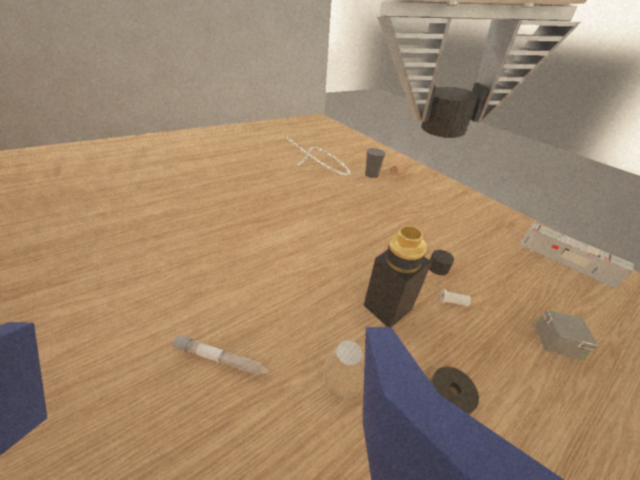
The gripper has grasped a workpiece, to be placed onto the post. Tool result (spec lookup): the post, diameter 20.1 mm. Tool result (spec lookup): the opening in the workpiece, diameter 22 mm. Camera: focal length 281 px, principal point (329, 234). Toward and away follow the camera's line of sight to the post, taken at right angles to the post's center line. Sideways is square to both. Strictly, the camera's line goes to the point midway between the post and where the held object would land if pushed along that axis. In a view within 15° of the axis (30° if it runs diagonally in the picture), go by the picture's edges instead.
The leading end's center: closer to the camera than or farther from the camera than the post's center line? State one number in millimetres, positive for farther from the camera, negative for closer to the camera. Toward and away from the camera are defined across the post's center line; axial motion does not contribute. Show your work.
Leading end at (443, 128), post at (411, 232)
Gap along the axis ≈ 89.8 mm
Pushed straight on, it lands at (411, 237)
Its miss has a component of 4.1 px closer to the camera
Scale that way ≈ 0.76 px/mm
Offset = 4.1 / 0.76 = 5.4 mm
Answer: -5.4
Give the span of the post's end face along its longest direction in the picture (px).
24 px
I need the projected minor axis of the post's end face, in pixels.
14 px
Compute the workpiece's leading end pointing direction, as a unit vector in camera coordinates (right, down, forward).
[-0.01, 0.74, 0.68]
